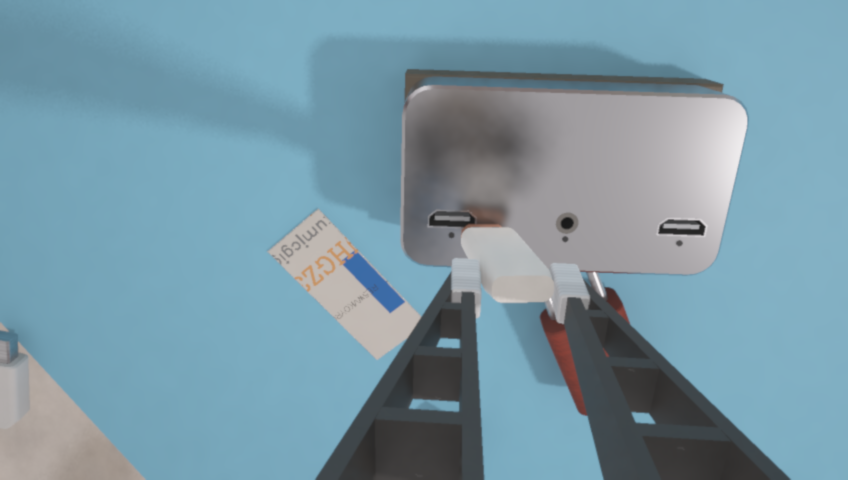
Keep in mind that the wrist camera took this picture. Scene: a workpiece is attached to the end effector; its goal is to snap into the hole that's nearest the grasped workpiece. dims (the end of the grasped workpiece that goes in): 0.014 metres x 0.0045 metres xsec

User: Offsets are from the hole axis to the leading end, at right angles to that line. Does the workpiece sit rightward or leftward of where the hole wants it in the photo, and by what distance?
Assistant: Rightward, 9.2 mm

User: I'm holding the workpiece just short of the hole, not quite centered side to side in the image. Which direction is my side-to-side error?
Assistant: Rightward.

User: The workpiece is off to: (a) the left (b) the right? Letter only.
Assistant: b

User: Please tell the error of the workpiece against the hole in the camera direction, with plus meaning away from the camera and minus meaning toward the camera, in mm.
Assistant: +4.4 mm

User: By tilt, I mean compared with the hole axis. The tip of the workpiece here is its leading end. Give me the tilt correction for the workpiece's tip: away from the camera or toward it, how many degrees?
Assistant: Toward the camera, 4°

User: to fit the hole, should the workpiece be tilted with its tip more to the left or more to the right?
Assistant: right

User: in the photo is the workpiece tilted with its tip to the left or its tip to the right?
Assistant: left

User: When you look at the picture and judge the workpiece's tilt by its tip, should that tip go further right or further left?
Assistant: The tip should go further right.
